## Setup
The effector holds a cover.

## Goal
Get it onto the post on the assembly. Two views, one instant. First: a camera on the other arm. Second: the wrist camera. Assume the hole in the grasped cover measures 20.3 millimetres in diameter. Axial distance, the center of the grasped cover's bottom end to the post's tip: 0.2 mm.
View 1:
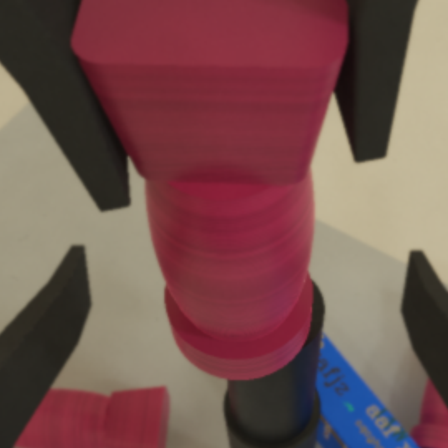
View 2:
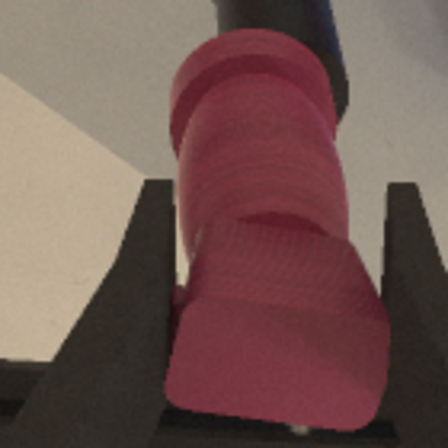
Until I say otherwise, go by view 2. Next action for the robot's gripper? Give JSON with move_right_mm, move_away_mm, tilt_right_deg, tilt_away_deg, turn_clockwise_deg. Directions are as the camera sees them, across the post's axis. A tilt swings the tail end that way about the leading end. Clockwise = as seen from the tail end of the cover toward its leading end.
{"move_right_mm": 5.8, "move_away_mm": 0.0, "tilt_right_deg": 0, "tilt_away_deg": 0, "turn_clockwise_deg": 0}
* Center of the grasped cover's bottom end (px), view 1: (240, 315)
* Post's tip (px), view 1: (270, 308)
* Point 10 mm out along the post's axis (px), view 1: (270, 280)
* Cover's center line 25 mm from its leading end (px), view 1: (233, 238)
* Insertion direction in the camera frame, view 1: [0.05, 0.50, 0.87]
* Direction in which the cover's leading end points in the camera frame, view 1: [0.05, 0.50, 0.87]
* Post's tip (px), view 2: (286, 96)
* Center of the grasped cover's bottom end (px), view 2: (250, 101)
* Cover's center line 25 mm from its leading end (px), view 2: (260, 185)
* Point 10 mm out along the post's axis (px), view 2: (291, 127)
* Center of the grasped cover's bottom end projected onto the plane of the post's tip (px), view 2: (250, 101)
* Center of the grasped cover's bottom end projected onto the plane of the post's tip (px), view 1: (240, 316)
